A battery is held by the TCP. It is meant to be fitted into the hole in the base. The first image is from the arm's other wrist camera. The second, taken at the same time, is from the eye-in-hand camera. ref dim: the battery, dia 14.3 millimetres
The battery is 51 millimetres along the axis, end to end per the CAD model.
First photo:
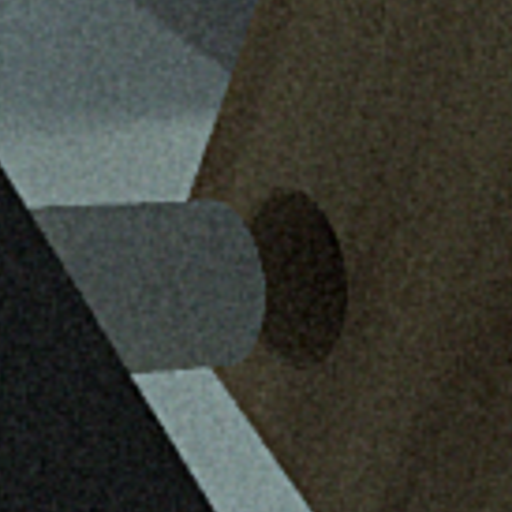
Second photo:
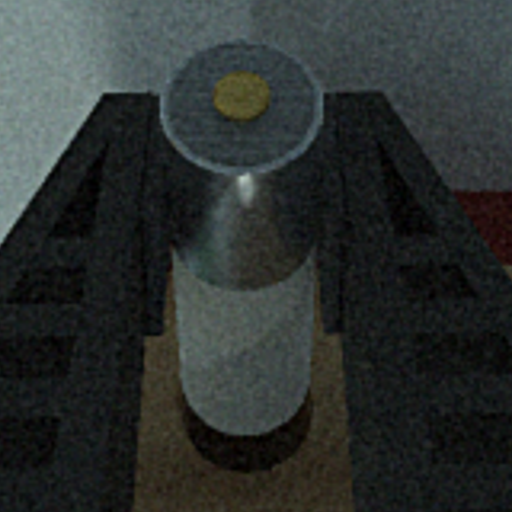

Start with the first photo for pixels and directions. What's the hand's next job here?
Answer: It's lined up and straight, so slide it straight in.
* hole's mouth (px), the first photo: (289,276)
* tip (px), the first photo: (219,282)
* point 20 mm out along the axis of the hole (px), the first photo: (98,287)
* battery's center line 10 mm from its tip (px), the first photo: (123,288)
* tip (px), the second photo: (245,372)
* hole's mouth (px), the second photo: (247,403)
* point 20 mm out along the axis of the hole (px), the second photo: (247,315)
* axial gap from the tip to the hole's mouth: 7.5 mm
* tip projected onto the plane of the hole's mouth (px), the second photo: (246,403)
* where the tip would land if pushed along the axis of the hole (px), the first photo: (288,278)

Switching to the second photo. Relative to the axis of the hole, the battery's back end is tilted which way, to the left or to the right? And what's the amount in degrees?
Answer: left, 0.3 deg
